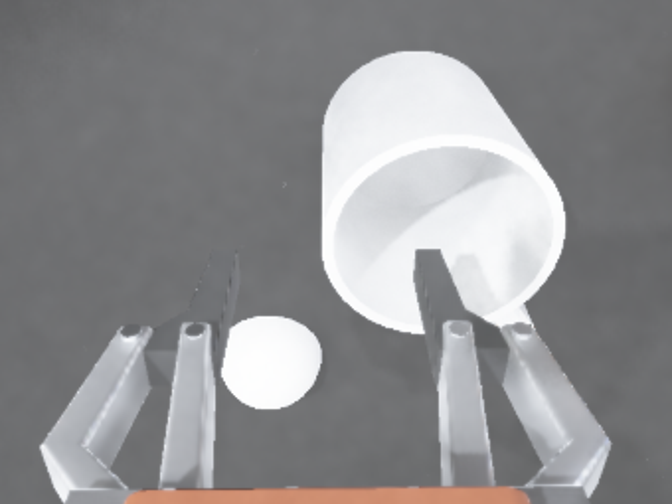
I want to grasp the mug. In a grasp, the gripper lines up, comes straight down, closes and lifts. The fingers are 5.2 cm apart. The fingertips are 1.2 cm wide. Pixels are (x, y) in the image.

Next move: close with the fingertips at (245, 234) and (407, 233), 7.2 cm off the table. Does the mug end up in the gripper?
Yes
